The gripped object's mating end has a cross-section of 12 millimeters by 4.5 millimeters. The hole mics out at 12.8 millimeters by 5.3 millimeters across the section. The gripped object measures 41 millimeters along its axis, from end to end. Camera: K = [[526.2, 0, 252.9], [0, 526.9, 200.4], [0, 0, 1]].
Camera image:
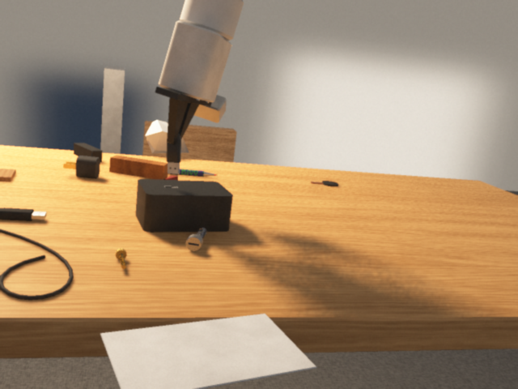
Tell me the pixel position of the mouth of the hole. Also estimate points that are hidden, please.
(171, 187)
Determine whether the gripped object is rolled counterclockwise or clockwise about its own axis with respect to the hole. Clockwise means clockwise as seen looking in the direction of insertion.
Clockwise
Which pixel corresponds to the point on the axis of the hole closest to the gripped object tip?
(172, 172)
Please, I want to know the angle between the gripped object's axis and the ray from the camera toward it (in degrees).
82°
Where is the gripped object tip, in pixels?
(173, 173)
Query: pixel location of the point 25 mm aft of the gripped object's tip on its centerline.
(173, 149)
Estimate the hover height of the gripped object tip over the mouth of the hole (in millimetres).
15.3 mm
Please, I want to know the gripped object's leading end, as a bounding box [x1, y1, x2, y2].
[167, 172, 179, 174]
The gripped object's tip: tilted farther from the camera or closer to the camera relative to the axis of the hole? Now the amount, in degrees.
Closer, 5°
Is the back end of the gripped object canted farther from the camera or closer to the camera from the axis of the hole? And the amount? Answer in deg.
Farther, 5°
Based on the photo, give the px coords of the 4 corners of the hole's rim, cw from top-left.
(164, 186), (176, 186), (177, 187), (165, 187)
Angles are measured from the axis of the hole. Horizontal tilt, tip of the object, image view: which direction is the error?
Right
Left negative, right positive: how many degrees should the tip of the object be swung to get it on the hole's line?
-4°
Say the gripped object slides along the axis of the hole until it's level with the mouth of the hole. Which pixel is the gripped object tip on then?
(172, 187)
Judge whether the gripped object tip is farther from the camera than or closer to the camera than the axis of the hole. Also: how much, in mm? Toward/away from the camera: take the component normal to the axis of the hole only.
Hard to tell from this view: probably between 17.0 mm closer and 1.0 mm farther. A closer look or another angle would help.
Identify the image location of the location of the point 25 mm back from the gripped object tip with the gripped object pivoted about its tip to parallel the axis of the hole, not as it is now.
(175, 150)
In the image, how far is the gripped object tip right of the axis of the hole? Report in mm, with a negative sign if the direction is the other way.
1.3
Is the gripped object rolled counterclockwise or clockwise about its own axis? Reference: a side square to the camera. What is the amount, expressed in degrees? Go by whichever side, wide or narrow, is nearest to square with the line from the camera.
Unclear from this view: probably between 39° clockwise and 2° counterclockwise. A closer look or another angle would help.
